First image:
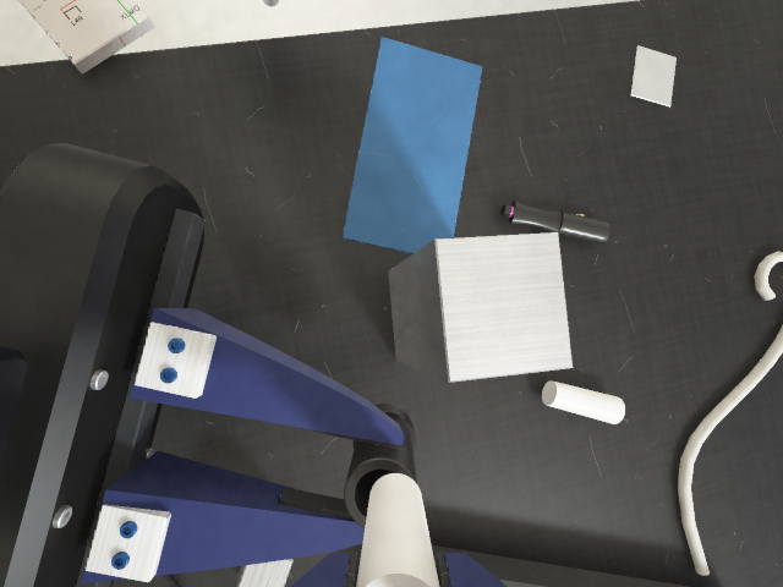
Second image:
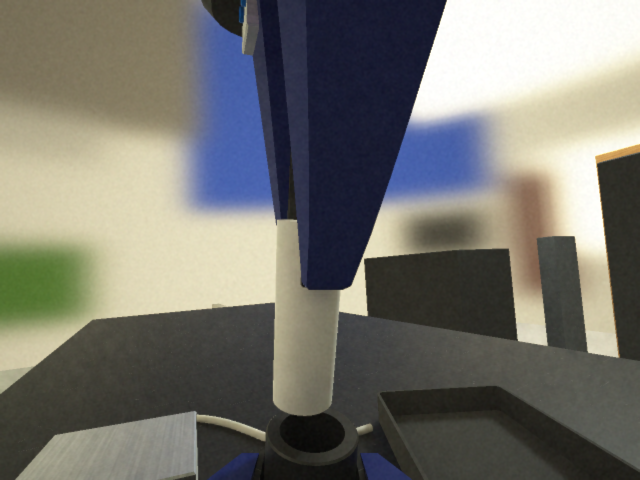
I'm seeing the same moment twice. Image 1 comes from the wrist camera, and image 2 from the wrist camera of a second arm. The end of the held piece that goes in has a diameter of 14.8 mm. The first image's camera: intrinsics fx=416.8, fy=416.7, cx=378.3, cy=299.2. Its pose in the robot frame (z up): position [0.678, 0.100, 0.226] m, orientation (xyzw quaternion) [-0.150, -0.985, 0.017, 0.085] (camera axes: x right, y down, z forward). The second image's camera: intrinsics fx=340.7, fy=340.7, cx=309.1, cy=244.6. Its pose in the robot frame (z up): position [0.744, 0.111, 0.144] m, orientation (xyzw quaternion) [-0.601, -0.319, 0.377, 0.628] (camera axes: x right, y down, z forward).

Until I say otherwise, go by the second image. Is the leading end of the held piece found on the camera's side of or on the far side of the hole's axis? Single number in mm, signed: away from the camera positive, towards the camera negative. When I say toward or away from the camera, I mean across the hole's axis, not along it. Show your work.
The second image: tip at (302, 398), hole at (312, 429)
The first image: tip at (395, 499), hole at (381, 495)
Let g be the gap along the axis, d the offset away from the second image's camera, and s the offset to the right in the second image
s ≈ -2.7 mm
In the second image it looks 6.5 mm out along the axis: 0.83 g + 0.56 d + 0.01 s = 6.5
In the first image it looks 4.0 mm across the axis (right is positive): 0.98 d - 0.2 s = 4.0
Solving: g = 5.5 mm, d = 3.5 mm
So: 3.5
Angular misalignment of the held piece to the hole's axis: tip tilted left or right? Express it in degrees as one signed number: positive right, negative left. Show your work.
Tip at (302, 398)
20 mm back along its center line: (306, 316)
If it were straight, that would be at (306, 316)
The difference has a component of 0.1 px left
At about 4.29 px/mm, that's 0.1 / 4.29 = 0.0 mm
Its tail end leans asin(0.0 / 20) = 0° that way
So: 0
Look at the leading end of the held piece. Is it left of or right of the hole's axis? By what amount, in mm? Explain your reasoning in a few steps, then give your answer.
Tip at (302, 398), hole at (312, 429)
Gap along the axis ≈ 5.5 mm
Pushed straight in, it lands at (301, 419)
Its miss has a component of 11.5 px left
Scale that way ≈ 4.25 px/mm
Offset = 11.5 / 4.25 = 2.7 mm
So: left, 2.7 mm
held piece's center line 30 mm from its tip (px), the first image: (397, 572)
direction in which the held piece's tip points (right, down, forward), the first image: [0.03, 0.00, 1.00]
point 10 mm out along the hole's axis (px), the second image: (314, 388)
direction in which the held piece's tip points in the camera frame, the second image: [-0.05, 0.99, 0.10]
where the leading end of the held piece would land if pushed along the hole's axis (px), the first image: (395, 489)
